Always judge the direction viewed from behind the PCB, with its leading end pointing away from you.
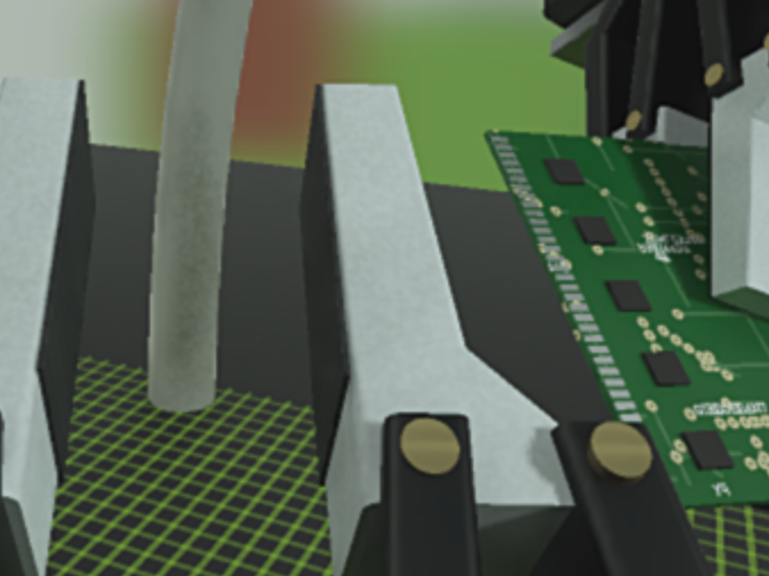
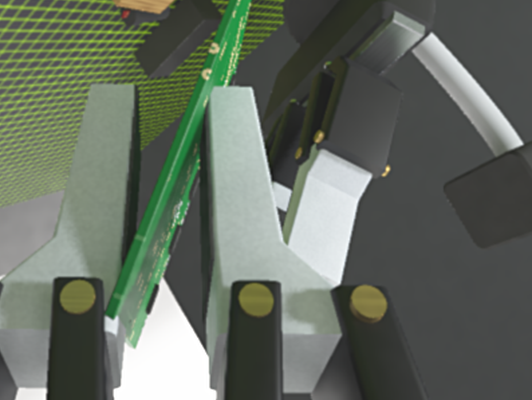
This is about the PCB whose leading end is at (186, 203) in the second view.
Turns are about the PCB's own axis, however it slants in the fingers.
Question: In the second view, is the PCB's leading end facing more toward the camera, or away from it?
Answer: away
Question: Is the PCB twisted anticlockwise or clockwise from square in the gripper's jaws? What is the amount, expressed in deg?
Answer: 19 degrees clockwise
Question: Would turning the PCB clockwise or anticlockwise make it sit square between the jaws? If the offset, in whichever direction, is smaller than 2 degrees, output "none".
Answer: anticlockwise
